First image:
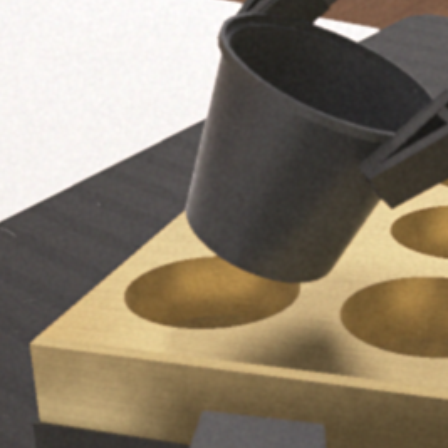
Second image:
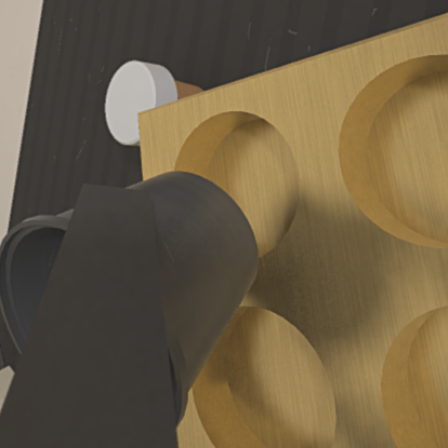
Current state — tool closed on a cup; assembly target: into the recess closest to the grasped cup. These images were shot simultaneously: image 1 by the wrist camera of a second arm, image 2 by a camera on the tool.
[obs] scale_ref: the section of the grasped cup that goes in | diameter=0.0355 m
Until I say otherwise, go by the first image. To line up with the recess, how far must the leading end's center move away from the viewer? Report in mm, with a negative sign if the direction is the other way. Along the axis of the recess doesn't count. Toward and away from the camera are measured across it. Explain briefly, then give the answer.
The first image: leading end at (261, 233), recess at (212, 289)
The second image: leading end at (193, 237), recess at (230, 185)
Let g be the gap along the axis, d the offset away from the first image's camera, and s the offset to the right in the first image
s ≈ 11.7 mm
In the first image it looks 12.0 mm out along the axis: 0.91 g + 0.41 d - 0.01 s = 12.0
In the second image it looks 8.4 mm out along the axis: 0.56 g - 0.7 d - 0.45 s = 8.4
Solving: g = 16.3 mm, d = -6.5 mm
So: 6.5

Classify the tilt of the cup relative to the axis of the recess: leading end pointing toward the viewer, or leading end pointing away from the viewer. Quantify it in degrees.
11° away

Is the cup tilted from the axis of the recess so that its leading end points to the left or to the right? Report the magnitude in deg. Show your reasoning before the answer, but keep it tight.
Leading end at (261, 233)
30 mm back along its center line: (312, 118)
If it were straight, that would be at (256, 101)
The difference has a component of 53.6 px to the right
At about 4.75 px/mm, that's 53.6 / 4.75 = 11.3 mm
Its back end leans asin(11.3 / 30) = 22° that way, so its leading end points to the left
So: 22° left
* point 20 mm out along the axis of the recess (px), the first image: (208, 209)
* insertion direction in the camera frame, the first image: [0.02, 0.93, 0.37]
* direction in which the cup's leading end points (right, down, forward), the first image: [-0.38, 0.79, 0.48]
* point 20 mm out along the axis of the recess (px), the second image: (184, 182)
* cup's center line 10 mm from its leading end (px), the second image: (170, 256)
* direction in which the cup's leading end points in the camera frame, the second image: [0.61, -0.29, 0.74]
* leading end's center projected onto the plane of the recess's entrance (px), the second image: (230, 235)
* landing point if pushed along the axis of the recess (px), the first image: (264, 299)
